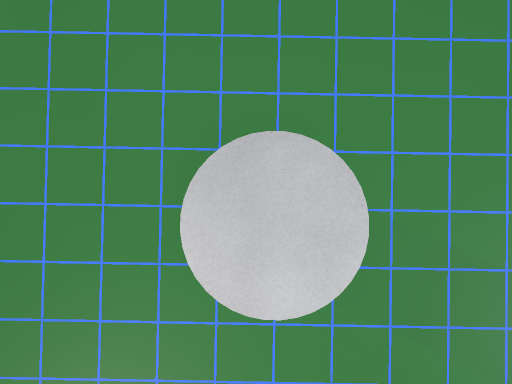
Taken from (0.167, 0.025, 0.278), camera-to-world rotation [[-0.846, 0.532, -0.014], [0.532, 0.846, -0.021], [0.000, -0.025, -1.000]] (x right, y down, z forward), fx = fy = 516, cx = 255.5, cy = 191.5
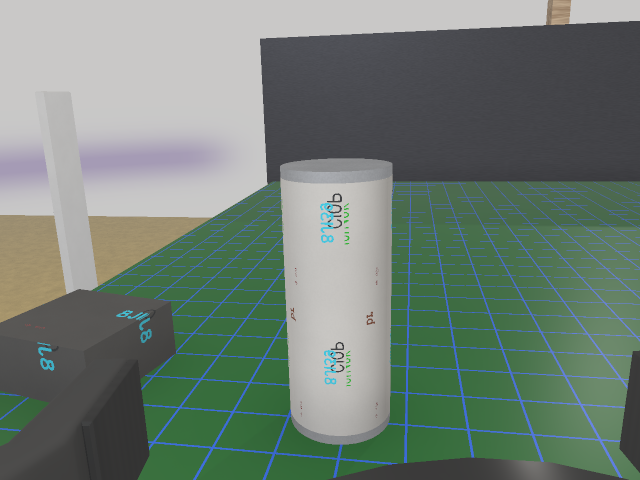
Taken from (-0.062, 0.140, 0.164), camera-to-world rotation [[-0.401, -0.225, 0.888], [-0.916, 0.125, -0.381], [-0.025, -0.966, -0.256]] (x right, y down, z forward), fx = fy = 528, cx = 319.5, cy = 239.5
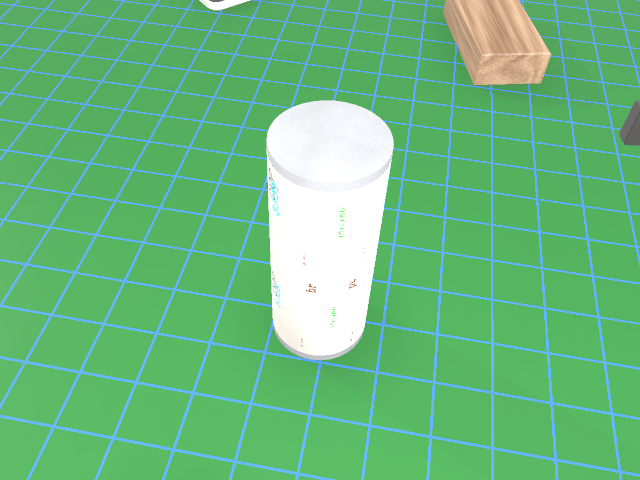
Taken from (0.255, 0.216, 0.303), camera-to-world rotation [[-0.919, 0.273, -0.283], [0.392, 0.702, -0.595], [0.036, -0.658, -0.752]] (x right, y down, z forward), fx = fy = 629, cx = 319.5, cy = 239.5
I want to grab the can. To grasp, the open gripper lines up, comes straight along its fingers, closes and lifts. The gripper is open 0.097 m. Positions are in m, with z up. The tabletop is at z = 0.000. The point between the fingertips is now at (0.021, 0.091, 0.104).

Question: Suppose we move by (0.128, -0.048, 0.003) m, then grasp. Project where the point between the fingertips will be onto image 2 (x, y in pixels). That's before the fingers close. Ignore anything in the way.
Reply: (331, 229)

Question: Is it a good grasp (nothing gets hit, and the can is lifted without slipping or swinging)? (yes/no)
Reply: no

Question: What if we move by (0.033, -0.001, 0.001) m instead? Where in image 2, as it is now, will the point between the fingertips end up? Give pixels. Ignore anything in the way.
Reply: (320, 336)

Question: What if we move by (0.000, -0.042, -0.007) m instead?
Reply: (537, 385)

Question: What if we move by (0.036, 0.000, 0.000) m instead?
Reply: (312, 334)

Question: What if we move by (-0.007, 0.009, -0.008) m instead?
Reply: (357, 470)
